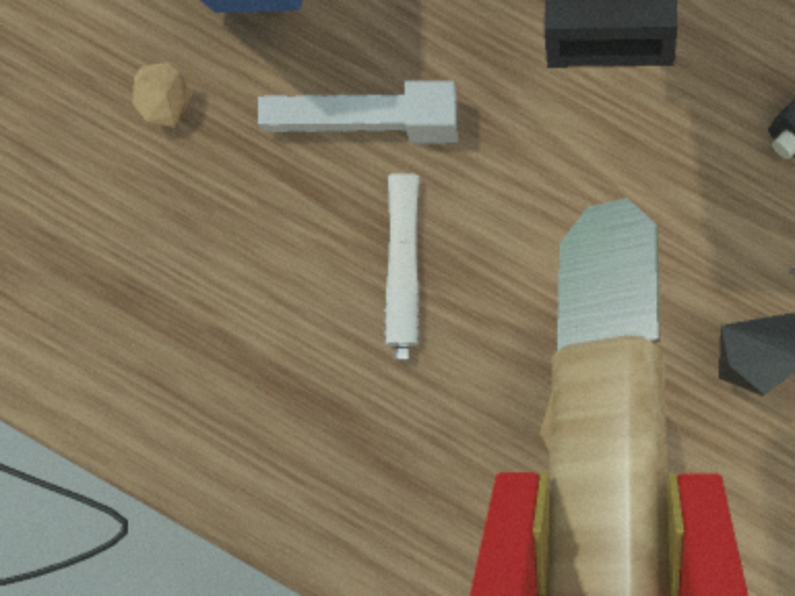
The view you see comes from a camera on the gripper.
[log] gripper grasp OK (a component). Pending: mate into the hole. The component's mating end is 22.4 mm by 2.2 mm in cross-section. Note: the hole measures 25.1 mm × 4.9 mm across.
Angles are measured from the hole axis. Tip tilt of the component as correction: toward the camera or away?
As correction, the tip should be tilted 6° away from the camera.

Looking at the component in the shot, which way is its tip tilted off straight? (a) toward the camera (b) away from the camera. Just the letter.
a

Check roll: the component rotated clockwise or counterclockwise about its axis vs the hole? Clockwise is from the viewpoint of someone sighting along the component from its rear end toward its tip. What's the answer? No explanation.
counterclockwise

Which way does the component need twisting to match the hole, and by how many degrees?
Clockwise, 22°
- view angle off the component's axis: 58°

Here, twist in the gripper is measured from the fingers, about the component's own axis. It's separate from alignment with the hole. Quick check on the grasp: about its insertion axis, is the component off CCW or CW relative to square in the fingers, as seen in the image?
CCW
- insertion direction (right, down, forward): [0.03, -0.92, 0.40]
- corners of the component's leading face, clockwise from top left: (587, 207), (627, 198), (628, 200), (589, 209)
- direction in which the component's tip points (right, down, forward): [0.01, -0.95, 0.30]
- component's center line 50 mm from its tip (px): (608, 419)
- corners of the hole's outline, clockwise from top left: (558, 40), (662, 38), (661, 55), (560, 56)
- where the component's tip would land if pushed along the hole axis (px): (609, 47)
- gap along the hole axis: 47.3 mm

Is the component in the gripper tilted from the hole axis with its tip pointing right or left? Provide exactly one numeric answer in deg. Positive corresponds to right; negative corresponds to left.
0

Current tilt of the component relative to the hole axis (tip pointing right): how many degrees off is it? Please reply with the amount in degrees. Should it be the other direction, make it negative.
0
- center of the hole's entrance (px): (610, 47)
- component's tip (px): (607, 203)

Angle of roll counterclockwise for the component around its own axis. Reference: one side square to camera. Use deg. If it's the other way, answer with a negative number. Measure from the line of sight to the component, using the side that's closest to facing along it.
22
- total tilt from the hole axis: 6°
